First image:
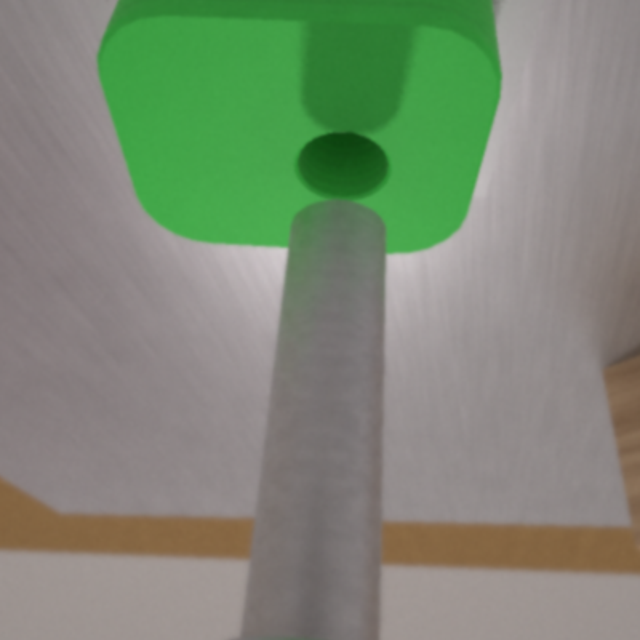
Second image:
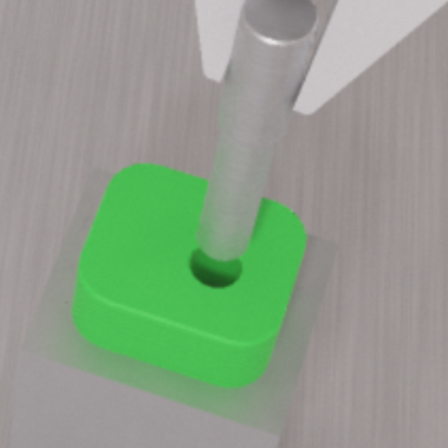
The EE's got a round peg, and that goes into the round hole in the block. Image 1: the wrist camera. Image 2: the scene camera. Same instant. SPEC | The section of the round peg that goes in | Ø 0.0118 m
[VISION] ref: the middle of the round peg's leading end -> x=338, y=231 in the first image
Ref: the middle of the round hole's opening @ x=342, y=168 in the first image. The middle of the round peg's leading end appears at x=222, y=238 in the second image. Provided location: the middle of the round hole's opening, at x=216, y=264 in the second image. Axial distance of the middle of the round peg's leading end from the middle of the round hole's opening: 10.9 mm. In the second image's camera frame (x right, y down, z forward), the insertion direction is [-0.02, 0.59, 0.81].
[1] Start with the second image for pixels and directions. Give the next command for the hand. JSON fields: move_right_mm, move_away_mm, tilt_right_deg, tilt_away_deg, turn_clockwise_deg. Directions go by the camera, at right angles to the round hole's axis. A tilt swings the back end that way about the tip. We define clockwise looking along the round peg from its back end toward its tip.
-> {"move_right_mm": 0.0, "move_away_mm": -0.1, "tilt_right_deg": 0, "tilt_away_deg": 0, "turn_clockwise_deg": 0}
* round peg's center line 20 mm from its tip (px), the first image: x=328, y=378
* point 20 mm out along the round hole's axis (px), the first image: x=333, y=293
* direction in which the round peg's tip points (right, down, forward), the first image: [0.08, -0.81, 0.58]
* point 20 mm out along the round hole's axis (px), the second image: x=228, y=216
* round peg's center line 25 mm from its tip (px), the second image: x=238, y=175
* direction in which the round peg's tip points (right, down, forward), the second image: [-0.02, 0.59, 0.81]
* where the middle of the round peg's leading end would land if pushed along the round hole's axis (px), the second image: x=216, y=264
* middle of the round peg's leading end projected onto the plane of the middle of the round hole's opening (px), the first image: x=342, y=167
